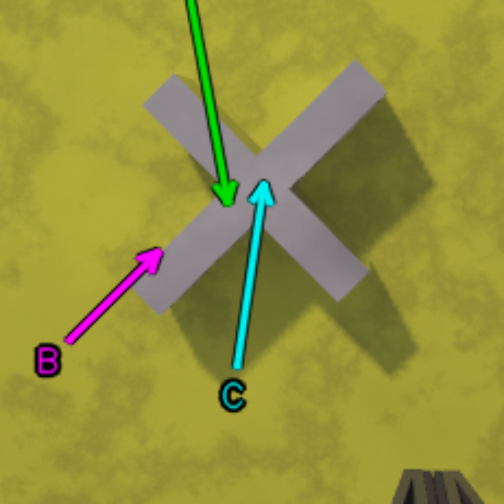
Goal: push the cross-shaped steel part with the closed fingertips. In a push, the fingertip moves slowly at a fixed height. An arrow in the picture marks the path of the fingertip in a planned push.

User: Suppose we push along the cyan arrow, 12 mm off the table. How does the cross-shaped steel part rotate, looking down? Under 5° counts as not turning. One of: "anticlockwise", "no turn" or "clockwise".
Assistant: no turn

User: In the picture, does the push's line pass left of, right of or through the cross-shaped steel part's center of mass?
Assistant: Through it

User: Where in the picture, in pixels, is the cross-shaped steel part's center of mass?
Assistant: (262, 186)

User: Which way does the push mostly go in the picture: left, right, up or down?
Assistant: up
